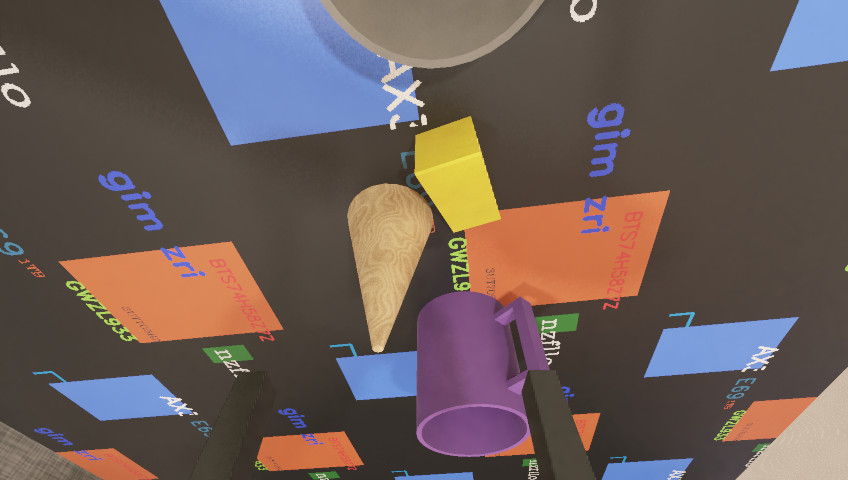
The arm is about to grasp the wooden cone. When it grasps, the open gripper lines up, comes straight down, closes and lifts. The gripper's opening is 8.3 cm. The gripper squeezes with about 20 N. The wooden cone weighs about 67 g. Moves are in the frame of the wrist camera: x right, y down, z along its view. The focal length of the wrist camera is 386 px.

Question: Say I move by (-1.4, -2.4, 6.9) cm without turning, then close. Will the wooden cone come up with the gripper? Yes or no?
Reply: No

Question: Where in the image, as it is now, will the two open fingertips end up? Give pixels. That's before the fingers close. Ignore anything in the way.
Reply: (298, 285) and (462, 284)

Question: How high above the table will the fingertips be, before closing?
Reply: 8.4 cm

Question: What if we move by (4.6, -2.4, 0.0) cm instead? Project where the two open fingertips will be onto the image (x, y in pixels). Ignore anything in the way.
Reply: (413, 310) and (664, 309)

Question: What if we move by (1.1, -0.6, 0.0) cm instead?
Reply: (304, 364) and (556, 362)

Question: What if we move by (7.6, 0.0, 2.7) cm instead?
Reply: (490, 358) and (698, 357)

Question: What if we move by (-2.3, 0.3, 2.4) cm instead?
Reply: (238, 367) and (450, 366)

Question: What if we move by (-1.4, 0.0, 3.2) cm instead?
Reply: (268, 354) and (470, 353)

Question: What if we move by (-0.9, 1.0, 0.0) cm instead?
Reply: (245, 414) and (498, 413)

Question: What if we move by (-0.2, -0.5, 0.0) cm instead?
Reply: (265, 368) and (517, 367)
